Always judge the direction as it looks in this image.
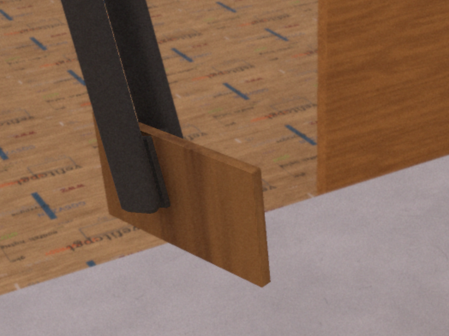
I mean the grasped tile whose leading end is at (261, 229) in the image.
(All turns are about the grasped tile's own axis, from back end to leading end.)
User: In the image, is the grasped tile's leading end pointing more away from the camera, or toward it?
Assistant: Toward
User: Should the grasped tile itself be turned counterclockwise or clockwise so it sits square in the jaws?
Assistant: Clockwise
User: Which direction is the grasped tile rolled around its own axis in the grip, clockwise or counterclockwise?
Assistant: Counterclockwise
